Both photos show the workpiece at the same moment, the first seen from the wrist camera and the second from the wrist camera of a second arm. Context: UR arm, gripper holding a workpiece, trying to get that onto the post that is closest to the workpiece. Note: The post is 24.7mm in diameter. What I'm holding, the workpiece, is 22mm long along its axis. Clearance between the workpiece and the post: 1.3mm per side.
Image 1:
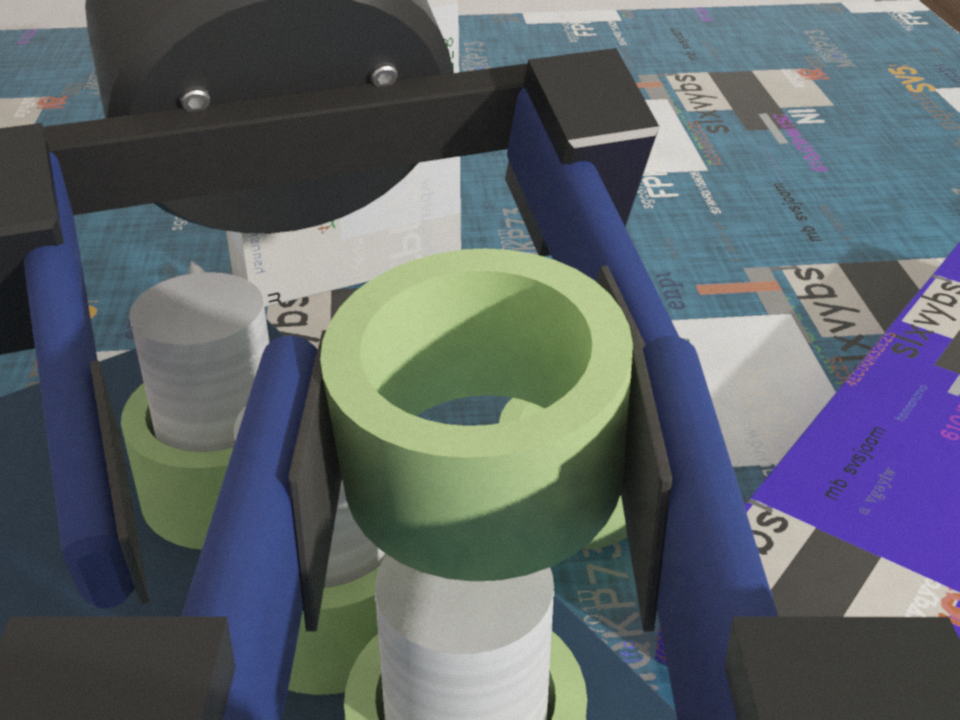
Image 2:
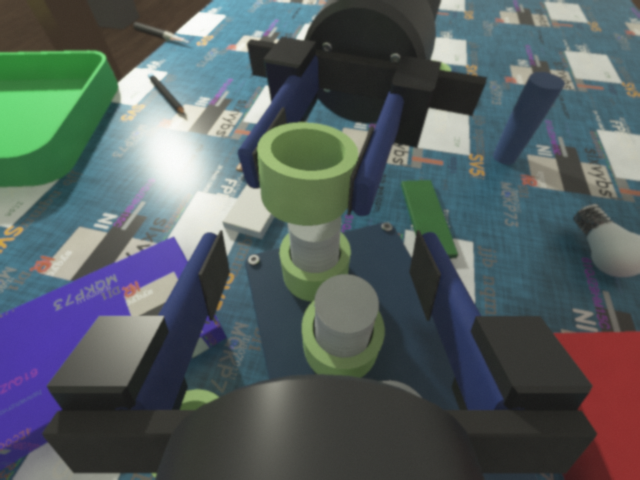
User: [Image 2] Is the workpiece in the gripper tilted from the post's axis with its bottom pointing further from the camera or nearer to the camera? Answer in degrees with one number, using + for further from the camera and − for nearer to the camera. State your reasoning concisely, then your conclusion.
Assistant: If it were straight, the workpiece would be seen about 44° from end-on
It's seen about 50° from end-on
Its top leans 50 - 44 = 6° further from the camera, so its bottom points nearer to the camera
Answer: -6

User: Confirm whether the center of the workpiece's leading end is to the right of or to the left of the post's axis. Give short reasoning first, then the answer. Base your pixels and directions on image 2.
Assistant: Bottom at (305, 194), post at (314, 220)
Gap along the axis ≈ 18.4 mm
Pushed straight on, it lands at (307, 223)
Its miss has a component of 7.6 px to the left
Scale that way ≈ 2.19 px/mm
Offset = 7.6 / 2.19 = 3.5 mm
Answer: left

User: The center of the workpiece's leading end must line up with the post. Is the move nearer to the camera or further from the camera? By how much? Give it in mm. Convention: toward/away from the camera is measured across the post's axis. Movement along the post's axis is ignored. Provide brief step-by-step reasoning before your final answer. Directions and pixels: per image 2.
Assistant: Image 2: bottom at (305, 194), post at (314, 220)
Image 1: bottom at (483, 468), post at (464, 582)
Let g be the gap along the axis, d the offset away from image 2's camera, and s the offset to the right in image 2
s ≈ -3.5 mm
In image 2 it looks 10.5 mm out along the axis: 0.64 g + 0.76 d + 0.01 s = 10.5
In image 1 it looks 14.6 mm out along the axis: 0.68 g - 0.69 d - 0.26 s = 14.6
Solving: g = 18.4 mm, d = -1.7 mm
Answer: 1.7 mm further

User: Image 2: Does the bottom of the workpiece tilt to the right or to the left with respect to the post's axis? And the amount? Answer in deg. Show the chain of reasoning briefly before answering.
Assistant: Bottom at (305, 194)
20 mm back along its center line: (308, 152)
If it were straight, that would be at (303, 156)
The difference has a component of 4.4 px to the right
At about 2.74 px/mm, that's 4.4 / 2.74 = 1.6 mm
Its top leans asin(1.6 / 20) = 5° that way, so its bottom points to the left
Answer: 5° left
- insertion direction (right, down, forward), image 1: [0.00, 0.81, 0.59]
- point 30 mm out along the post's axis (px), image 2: (313, 170)
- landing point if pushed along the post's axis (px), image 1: (483, 567)
